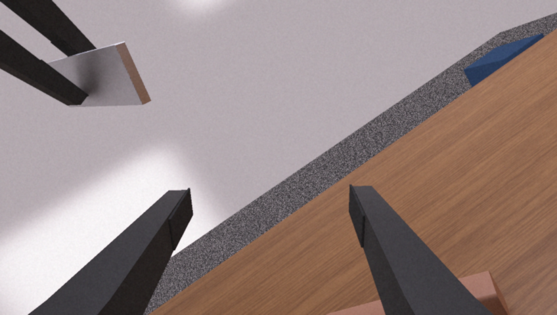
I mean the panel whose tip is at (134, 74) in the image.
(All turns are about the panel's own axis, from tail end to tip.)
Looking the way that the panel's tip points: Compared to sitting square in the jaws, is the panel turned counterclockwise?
yes
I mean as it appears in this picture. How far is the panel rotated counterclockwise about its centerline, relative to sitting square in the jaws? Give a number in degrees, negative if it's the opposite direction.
-27
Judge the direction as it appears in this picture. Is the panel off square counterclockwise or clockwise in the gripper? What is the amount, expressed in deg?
clockwise, 27 degrees
